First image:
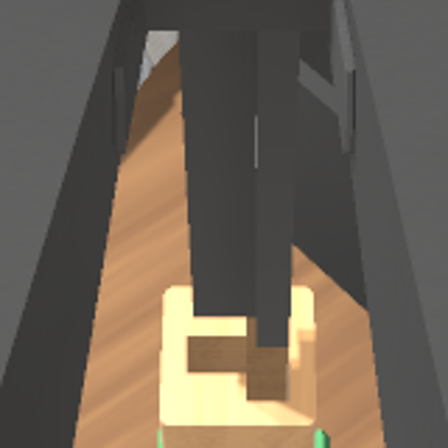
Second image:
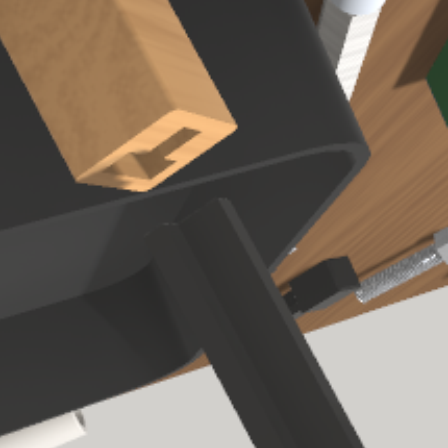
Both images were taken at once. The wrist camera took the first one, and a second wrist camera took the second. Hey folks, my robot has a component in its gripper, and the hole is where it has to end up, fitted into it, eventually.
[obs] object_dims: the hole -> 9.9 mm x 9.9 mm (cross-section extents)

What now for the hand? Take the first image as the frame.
It's lined up and straight, so guide it straight in.
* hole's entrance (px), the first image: [238, 354]
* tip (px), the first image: [241, 307]
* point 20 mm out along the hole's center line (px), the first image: [236, 240]
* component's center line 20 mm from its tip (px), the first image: [240, 183]
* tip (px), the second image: [192, 216]
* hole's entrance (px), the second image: [159, 153]
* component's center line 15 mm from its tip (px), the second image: [254, 331]
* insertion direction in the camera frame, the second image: [-0.49, -0.86, 0.13]
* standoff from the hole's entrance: 8 mm
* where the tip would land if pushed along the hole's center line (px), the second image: [158, 154]
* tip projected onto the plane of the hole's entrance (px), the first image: [241, 351]
